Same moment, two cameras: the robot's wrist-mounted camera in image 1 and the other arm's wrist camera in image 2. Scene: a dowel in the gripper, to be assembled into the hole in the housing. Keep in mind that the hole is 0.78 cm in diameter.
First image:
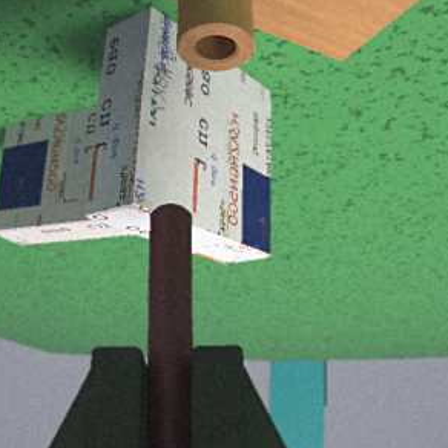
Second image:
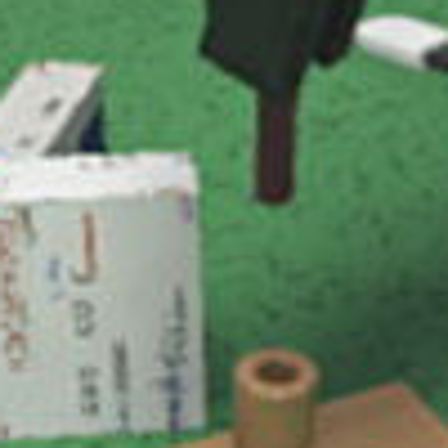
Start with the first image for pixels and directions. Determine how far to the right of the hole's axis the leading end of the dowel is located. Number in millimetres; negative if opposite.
-8.0
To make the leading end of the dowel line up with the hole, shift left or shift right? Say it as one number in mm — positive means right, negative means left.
8.0
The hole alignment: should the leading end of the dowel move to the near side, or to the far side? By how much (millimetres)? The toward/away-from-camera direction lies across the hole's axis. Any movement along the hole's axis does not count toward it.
near side, 7.5 mm
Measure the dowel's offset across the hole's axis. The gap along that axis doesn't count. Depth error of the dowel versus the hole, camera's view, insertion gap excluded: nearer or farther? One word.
farther
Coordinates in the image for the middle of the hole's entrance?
(215, 49)
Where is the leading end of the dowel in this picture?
(171, 209)
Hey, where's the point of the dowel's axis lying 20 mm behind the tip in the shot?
(170, 321)
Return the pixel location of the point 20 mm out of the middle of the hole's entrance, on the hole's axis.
(217, 142)
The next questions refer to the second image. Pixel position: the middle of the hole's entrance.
(276, 371)
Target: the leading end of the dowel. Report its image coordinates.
(273, 200)
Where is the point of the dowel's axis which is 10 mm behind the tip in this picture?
(275, 150)
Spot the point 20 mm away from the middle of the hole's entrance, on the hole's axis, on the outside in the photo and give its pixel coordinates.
(280, 278)
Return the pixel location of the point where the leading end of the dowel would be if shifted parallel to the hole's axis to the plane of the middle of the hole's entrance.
(268, 336)
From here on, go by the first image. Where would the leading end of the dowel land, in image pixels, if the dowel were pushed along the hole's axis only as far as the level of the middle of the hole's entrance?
(173, 73)
